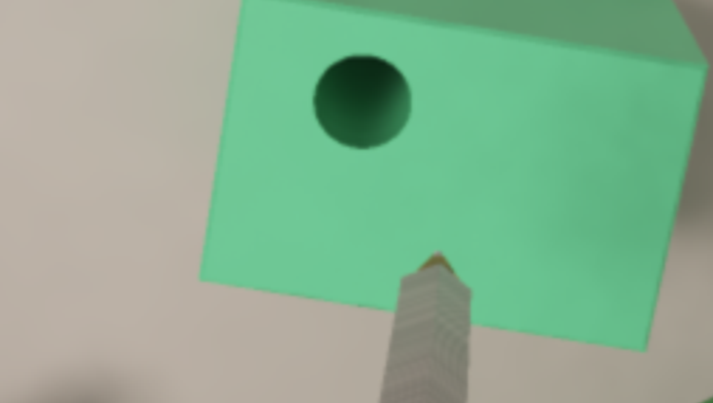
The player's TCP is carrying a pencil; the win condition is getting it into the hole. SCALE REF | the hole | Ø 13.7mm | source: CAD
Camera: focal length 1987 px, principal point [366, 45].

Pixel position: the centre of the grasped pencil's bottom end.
[438, 254]
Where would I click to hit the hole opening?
[362, 102]
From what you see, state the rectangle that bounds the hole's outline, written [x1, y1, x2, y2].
[313, 54, 411, 149]
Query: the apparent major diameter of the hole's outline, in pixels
99 px
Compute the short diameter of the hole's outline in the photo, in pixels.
94 px
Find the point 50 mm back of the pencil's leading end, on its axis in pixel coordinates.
[424, 381]
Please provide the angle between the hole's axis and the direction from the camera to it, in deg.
16.7°
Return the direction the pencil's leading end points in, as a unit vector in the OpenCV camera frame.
[0.06, -0.14, 0.99]
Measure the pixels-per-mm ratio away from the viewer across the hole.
6.9
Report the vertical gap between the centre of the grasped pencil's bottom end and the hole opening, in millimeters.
35.1 mm
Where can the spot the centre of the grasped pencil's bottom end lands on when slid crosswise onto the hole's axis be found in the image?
[357, 185]
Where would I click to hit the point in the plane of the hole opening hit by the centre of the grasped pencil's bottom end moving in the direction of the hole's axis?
[433, 163]
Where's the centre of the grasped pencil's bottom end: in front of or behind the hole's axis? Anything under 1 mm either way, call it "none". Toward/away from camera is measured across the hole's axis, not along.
behind
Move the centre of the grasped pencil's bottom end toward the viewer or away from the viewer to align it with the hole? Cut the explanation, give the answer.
toward
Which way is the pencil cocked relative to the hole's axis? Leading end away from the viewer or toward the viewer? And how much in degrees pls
away, 6.8°
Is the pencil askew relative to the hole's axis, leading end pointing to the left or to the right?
right
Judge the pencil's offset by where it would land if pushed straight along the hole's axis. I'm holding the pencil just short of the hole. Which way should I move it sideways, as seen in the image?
Left.
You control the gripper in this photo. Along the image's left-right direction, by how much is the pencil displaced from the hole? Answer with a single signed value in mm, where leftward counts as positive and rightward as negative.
-9.8 mm
